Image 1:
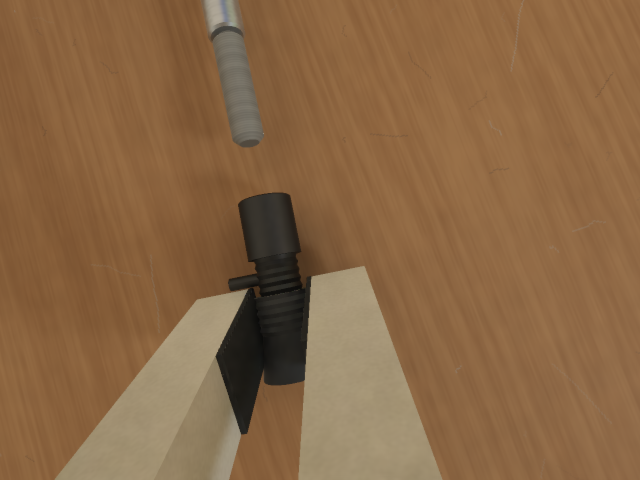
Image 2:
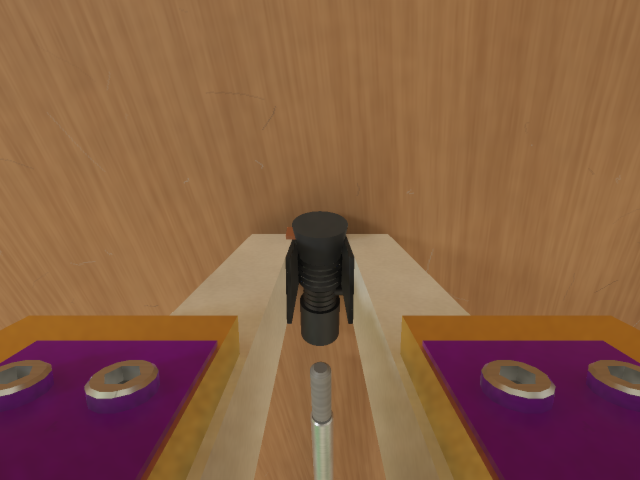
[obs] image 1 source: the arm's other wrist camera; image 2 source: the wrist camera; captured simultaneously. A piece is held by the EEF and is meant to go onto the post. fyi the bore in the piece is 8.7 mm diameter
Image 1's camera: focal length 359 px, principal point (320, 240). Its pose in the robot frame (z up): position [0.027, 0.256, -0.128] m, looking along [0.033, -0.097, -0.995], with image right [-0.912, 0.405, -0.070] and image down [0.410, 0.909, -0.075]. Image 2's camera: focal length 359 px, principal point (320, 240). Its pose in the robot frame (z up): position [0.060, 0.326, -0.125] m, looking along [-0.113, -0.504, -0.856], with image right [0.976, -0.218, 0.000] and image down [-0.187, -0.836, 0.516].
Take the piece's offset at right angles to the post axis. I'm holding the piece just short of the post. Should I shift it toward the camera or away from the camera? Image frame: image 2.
I should shift it toward the camera.

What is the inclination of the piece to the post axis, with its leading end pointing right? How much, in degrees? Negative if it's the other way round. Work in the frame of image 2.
-1
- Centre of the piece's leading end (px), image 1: (264, 199)
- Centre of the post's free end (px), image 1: (249, 143)
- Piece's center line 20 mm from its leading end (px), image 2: (320, 289)
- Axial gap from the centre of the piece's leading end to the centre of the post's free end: 14.0 mm
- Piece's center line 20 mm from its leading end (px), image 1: (278, 274)
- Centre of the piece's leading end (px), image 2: (320, 332)

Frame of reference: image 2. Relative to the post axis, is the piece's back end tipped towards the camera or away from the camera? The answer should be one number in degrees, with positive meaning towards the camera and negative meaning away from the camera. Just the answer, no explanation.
0
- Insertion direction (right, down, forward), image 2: [0.02, 0.86, 0.52]
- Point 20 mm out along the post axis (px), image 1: (265, 219)
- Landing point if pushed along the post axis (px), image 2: (320, 358)
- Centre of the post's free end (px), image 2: (320, 367)
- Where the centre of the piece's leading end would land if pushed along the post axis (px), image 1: (253, 149)
